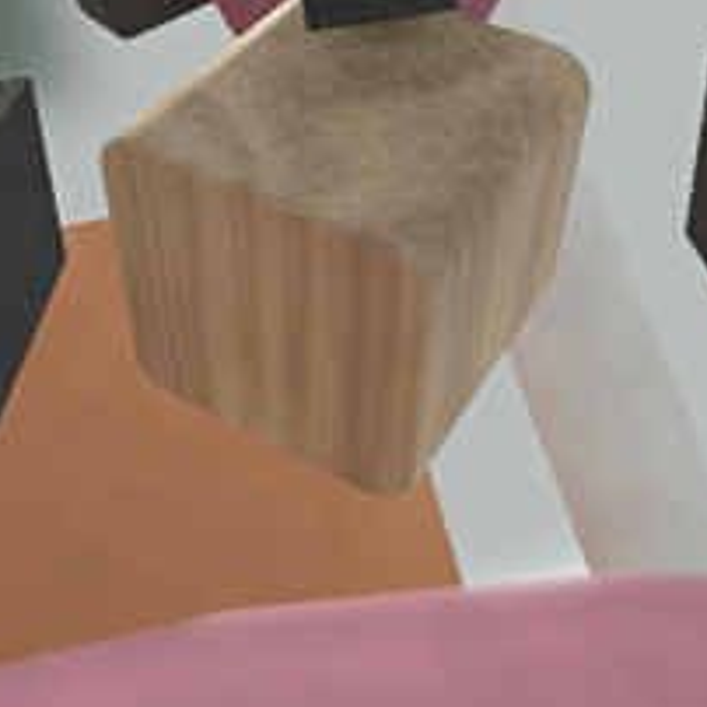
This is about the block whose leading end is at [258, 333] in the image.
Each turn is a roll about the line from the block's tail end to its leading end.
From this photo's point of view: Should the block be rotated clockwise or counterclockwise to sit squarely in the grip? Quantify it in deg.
counterclockwise, 10.0 degrees

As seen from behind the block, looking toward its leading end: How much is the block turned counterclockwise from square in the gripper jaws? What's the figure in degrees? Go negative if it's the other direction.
10.0

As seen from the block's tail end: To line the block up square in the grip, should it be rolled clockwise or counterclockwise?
clockwise
